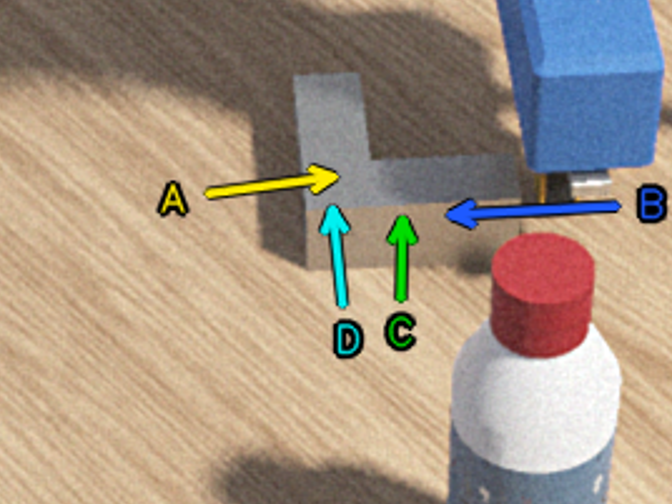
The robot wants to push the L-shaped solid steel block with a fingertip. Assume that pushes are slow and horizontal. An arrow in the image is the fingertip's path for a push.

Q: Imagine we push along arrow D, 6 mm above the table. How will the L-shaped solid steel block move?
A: It slides, and turns clockwise by about 30° (seen from above).
